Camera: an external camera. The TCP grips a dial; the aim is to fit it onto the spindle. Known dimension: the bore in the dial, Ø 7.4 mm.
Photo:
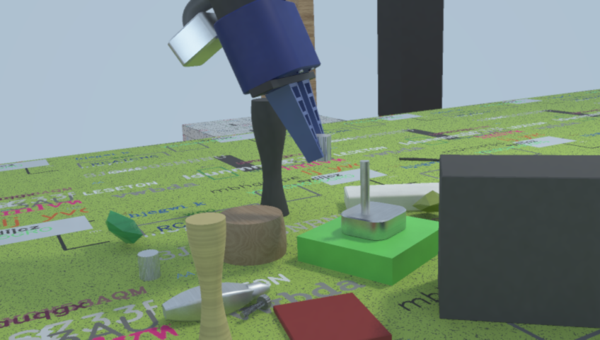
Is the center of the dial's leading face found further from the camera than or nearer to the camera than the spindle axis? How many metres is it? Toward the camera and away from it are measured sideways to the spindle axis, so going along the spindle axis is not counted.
Can't tell exactly from this view: somewhere between 0.0010 m nearer and 0.0140 m further. I'd look again from closer, or from another side.
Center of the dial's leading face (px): x=320, y=159
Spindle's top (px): x=364, y=160
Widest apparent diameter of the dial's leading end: 19 px
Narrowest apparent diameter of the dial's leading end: 4 px
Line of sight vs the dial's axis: 79°
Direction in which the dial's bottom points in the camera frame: [0.00, 0.98, 0.22]

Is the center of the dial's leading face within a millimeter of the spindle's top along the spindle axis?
Yes
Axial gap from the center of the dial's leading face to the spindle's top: 0.0007 m
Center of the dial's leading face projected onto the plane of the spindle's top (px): x=320, y=160
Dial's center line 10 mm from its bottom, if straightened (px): x=320, y=146
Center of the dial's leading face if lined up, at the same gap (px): x=364, y=160
